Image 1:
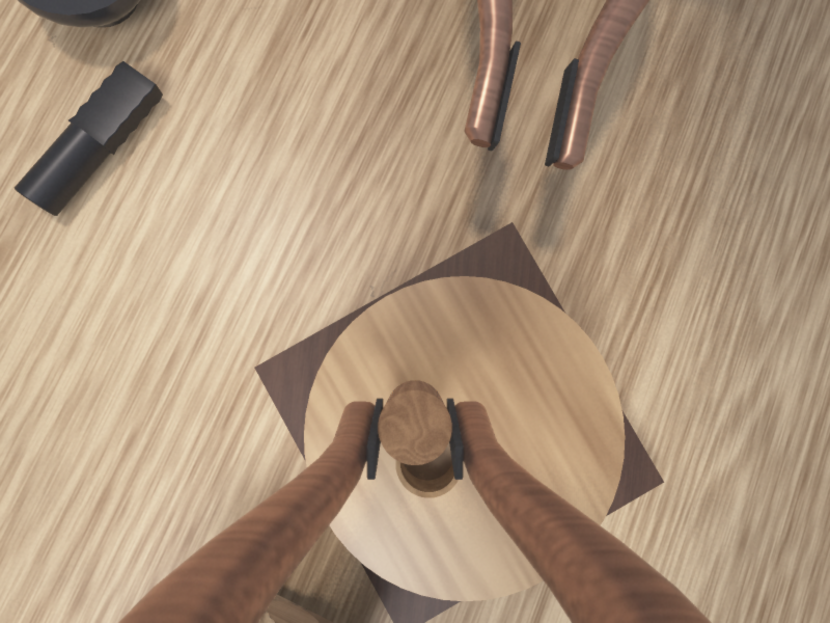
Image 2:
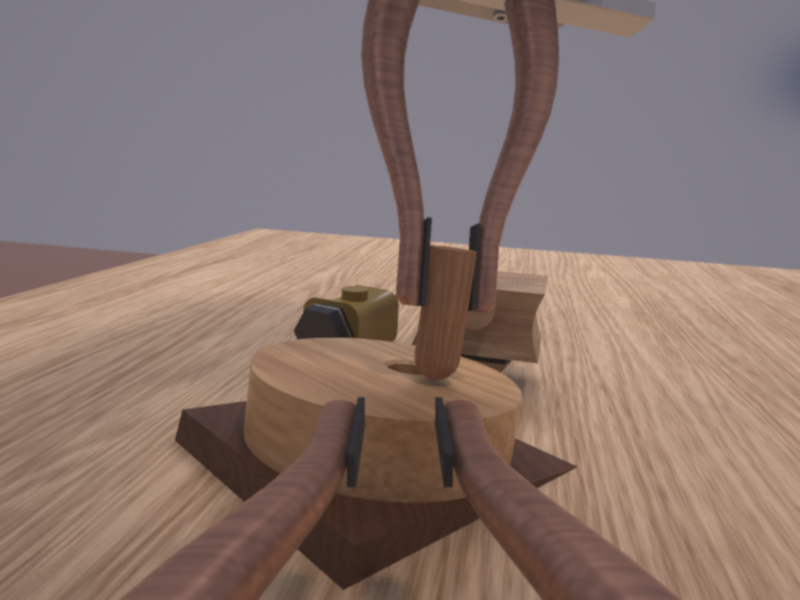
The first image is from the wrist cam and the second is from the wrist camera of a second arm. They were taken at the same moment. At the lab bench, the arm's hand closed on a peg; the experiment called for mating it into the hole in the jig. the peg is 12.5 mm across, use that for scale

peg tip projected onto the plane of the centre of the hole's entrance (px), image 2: [433, 381]
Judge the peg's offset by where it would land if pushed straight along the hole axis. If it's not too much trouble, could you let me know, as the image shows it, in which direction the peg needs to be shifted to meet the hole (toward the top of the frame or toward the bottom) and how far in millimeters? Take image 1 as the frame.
Toward the bottom of the frame, 13.4 mm
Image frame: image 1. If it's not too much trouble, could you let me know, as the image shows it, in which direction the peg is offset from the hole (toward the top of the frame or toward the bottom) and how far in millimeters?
Toward the top of the frame, 13.4 mm
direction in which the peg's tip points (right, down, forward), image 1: [0.00, 0.06, 1.00]
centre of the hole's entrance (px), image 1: [429, 464]
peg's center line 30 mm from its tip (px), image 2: [450, 269]
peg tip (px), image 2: [434, 378]
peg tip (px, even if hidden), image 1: [415, 405]
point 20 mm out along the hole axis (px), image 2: [419, 299]
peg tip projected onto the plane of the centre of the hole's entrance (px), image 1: [415, 405]
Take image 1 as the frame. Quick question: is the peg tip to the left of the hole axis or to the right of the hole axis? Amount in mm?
left, 3.2 mm
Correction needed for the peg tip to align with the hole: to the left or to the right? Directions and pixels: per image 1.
right
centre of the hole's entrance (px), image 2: [410, 367]
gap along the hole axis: 1.0 mm
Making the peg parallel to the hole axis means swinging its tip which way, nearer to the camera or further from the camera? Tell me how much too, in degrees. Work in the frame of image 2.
0.0 degrees
